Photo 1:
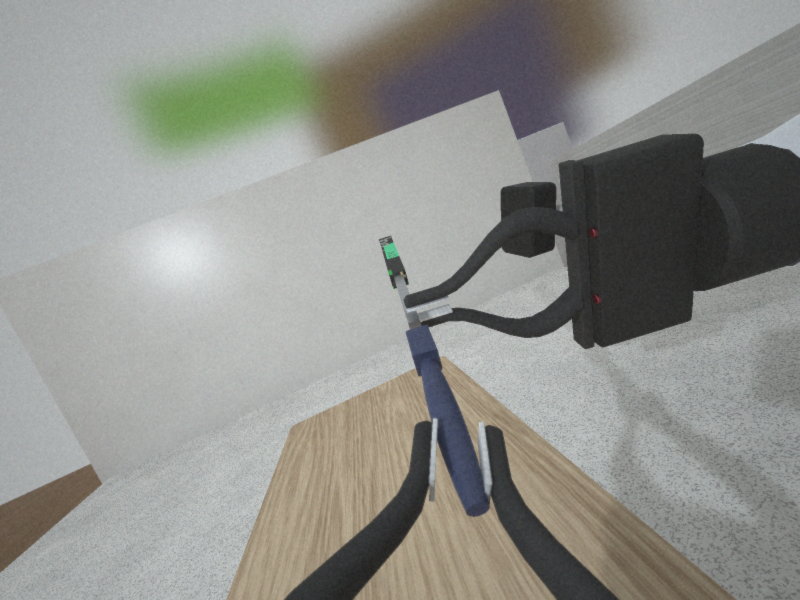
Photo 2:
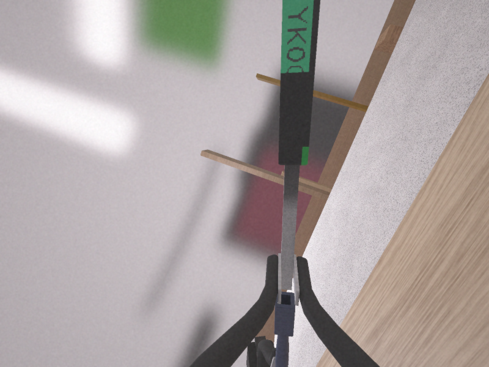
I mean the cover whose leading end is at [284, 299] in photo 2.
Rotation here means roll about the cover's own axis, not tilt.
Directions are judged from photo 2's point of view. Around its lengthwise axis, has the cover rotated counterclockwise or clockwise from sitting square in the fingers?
Clockwise

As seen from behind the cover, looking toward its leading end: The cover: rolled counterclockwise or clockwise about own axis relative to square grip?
Counterclockwise

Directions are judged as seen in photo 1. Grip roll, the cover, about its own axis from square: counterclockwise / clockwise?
Counterclockwise

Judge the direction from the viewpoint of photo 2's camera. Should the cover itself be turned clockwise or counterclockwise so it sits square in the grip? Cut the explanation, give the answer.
Counterclockwise
